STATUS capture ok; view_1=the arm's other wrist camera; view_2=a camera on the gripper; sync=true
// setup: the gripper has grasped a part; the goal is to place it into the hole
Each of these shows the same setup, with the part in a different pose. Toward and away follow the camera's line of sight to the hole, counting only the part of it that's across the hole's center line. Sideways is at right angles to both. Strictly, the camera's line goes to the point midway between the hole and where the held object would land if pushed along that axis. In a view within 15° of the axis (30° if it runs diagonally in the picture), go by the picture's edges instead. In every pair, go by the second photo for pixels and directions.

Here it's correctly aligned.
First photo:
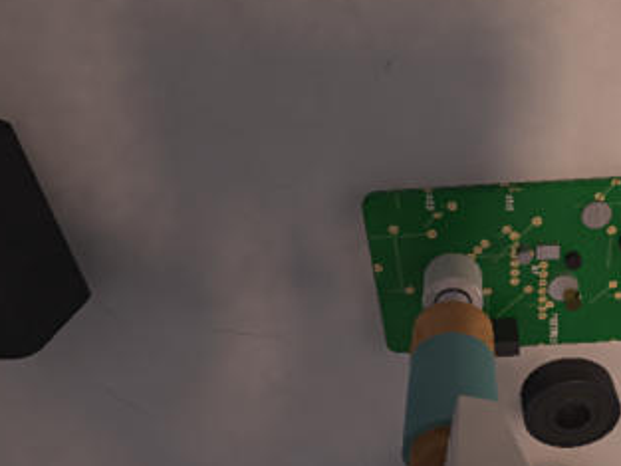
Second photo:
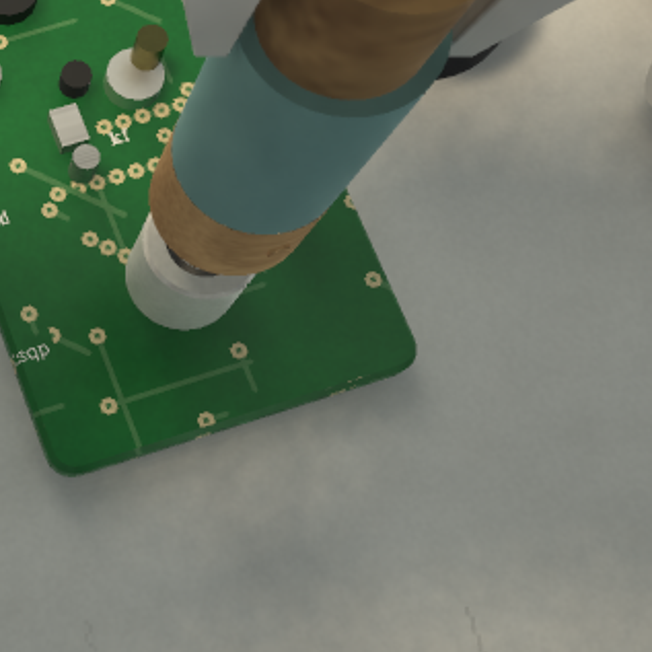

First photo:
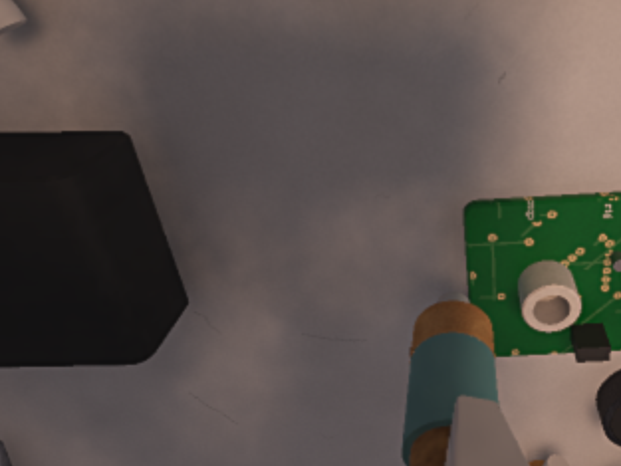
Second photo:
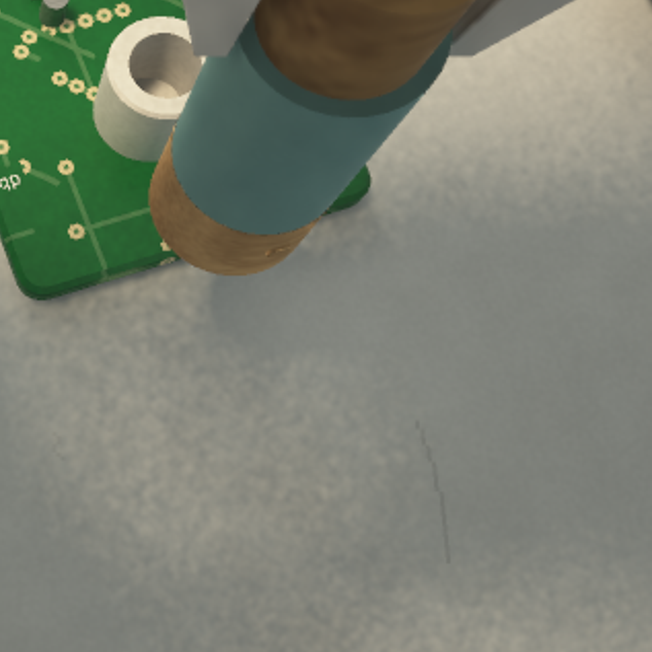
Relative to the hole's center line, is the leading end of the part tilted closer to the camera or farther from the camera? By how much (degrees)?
0 degrees

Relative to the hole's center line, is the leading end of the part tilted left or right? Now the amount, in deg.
0 degrees
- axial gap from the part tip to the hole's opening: 1 mm
